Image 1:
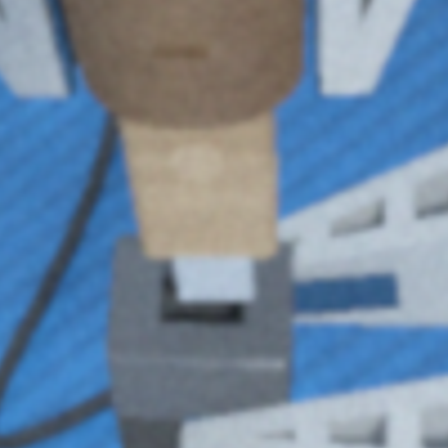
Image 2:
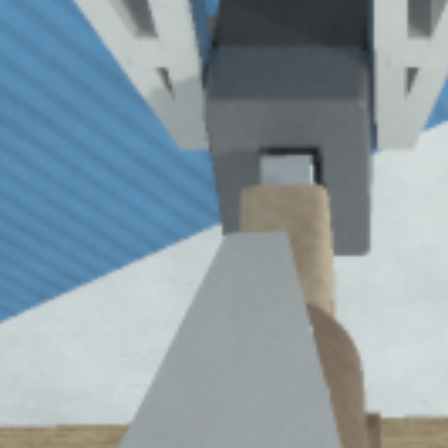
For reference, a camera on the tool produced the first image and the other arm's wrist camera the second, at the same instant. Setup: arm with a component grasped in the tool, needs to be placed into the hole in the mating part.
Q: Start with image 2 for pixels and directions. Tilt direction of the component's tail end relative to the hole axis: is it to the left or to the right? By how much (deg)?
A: 2.6° right

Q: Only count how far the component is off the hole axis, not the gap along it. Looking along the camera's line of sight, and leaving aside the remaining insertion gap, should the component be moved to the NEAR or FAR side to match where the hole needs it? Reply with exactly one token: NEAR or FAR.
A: FAR
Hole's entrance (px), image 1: (201, 296)
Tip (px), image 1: (217, 281)
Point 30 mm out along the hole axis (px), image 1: (185, 63)
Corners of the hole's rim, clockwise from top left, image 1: (162, 271), (243, 274), (241, 321), (159, 319)
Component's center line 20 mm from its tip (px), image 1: (201, 137)
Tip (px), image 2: (290, 185)
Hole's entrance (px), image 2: (291, 185)
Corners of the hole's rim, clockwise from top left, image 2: (259, 149), (318, 149), (322, 219), (267, 219)
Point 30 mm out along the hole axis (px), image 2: (277, 375)
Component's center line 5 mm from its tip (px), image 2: (290, 216)
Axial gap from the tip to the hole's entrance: 2.6 mm
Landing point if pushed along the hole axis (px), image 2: (291, 170)
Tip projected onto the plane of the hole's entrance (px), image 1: (218, 298)

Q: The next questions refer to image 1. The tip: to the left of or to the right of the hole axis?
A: Right
